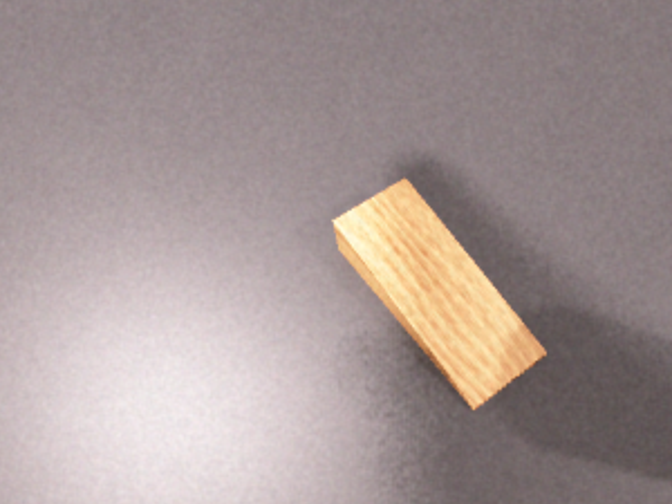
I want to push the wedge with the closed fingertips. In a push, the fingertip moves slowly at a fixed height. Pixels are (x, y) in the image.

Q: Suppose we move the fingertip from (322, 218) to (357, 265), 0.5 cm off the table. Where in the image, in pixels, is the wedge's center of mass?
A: (419, 271)

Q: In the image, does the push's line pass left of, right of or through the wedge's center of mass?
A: Left of it

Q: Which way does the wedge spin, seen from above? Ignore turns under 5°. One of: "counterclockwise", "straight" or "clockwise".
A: counterclockwise
